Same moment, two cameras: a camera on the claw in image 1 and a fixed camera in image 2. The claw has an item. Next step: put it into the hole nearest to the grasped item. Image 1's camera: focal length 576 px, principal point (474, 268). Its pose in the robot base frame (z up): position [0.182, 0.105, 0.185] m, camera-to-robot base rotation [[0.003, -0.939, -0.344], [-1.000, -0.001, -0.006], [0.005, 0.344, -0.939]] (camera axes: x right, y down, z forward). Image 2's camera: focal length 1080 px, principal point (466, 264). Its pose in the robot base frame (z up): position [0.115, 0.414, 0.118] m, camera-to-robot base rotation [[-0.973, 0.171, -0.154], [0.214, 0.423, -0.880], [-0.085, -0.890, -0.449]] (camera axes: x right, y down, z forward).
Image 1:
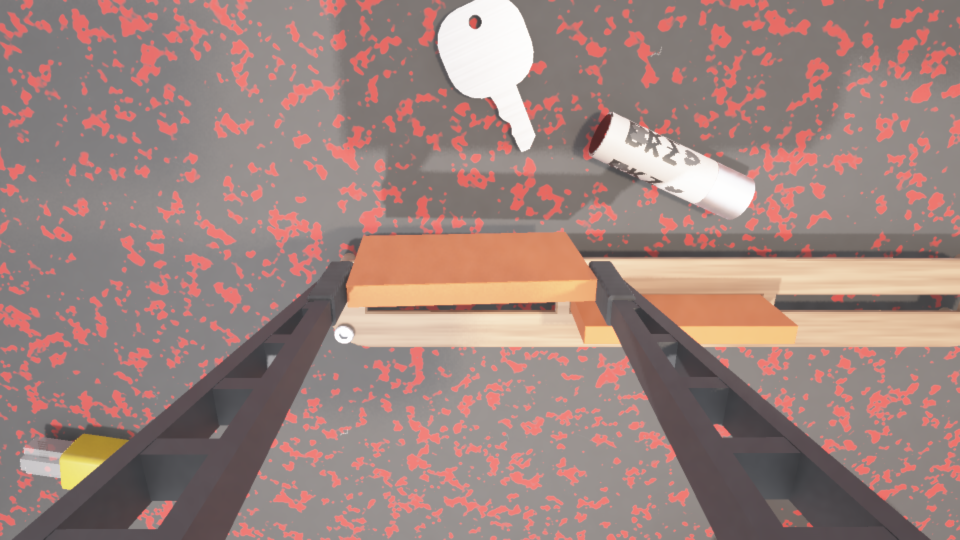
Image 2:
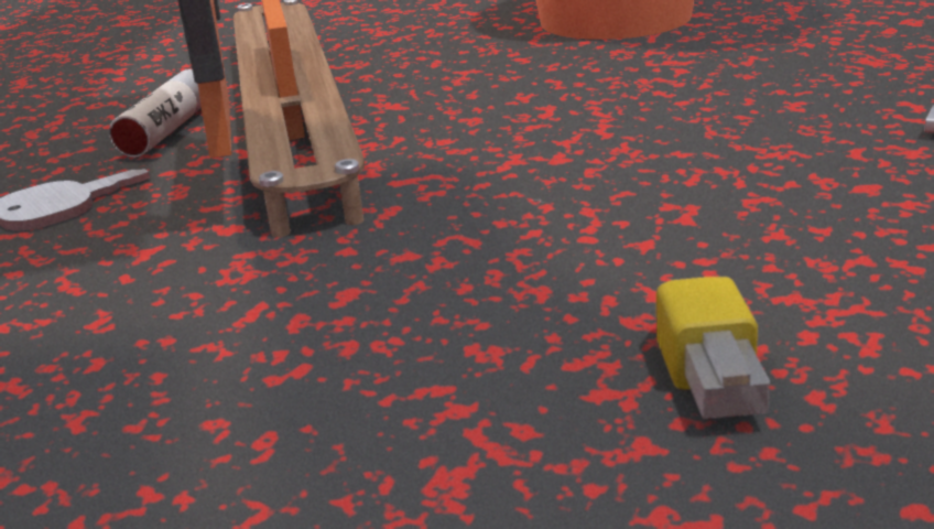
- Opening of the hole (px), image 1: (461, 303)
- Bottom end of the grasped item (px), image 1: (465, 242)
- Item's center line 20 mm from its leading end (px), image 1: (469, 267)
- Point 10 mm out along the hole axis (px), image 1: (460, 316)
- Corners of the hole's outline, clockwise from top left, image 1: (365, 294), (556, 294), (555, 312), (366, 312)
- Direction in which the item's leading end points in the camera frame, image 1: [-0.07, -0.37, 0.93]
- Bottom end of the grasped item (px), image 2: (220, 127)
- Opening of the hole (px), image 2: (297, 130)
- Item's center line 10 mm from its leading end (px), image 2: (215, 94)
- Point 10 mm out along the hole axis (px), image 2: (291, 97)
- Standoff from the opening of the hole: 3.8 mm
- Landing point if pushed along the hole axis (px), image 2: (222, 140)
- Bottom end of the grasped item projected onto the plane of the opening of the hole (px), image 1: (465, 239)

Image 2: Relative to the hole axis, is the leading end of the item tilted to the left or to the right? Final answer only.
Left

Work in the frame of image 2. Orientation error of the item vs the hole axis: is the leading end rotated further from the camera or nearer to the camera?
Nearer

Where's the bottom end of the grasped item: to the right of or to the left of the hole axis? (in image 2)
Left

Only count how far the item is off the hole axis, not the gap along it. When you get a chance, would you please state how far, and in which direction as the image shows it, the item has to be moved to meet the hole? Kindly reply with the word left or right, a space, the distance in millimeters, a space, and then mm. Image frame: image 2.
right 21.7 mm
